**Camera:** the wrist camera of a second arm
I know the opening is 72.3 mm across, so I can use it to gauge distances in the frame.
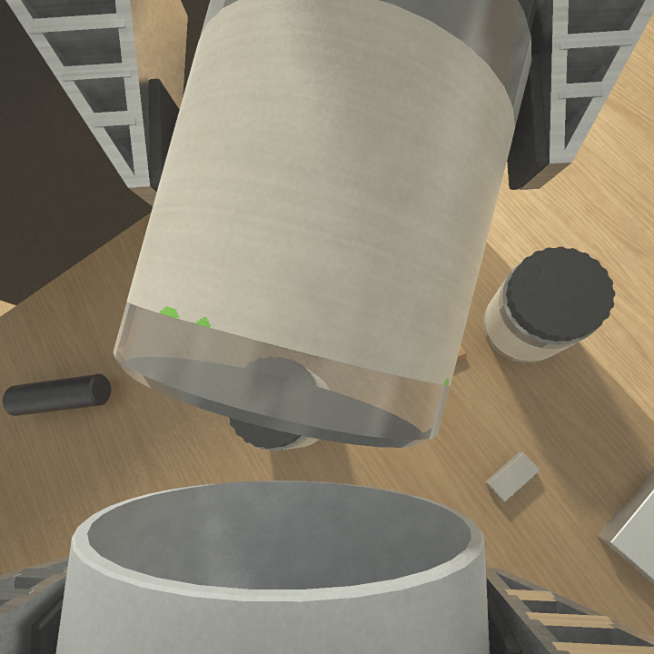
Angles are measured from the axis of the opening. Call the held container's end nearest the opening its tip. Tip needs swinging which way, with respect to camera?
Toward the camera.
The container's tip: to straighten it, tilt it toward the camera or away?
Toward, by 11°.
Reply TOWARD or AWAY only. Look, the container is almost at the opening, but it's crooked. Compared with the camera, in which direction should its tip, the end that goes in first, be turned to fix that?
TOWARD
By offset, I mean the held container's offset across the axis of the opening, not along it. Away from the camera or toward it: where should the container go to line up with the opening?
Away from it
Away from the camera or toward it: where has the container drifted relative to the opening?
Toward it
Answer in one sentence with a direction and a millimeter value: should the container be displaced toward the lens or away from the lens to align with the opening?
It should be displaced 3 mm away from the lens.
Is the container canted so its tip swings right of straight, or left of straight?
Left
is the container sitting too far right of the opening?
no
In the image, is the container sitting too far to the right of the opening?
No
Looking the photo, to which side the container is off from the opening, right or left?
Left
